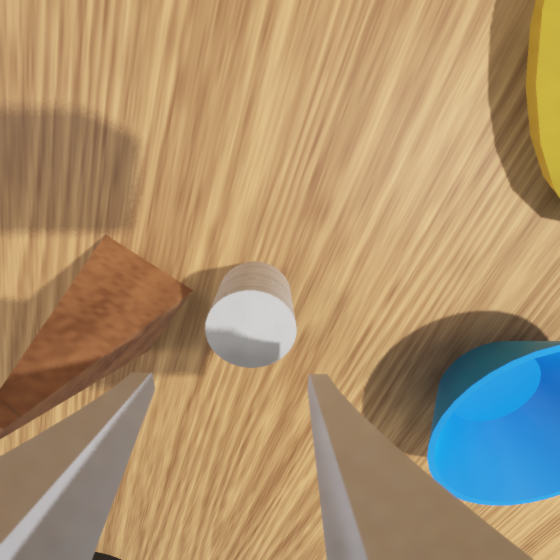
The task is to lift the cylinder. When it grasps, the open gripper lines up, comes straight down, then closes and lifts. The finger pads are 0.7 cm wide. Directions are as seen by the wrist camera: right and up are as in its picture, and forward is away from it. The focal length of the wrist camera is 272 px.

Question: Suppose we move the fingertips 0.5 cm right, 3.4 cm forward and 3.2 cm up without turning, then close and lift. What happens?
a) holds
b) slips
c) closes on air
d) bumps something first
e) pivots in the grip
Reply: a

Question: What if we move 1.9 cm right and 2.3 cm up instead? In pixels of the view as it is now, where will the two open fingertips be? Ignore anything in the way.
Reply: (215, 307) and (368, 310)

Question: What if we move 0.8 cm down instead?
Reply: (153, 405) and (308, 406)

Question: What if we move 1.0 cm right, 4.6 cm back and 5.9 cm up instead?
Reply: (69, 78) and (405, 98)

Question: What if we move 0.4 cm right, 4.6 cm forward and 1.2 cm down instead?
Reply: (207, 369) and (306, 369)
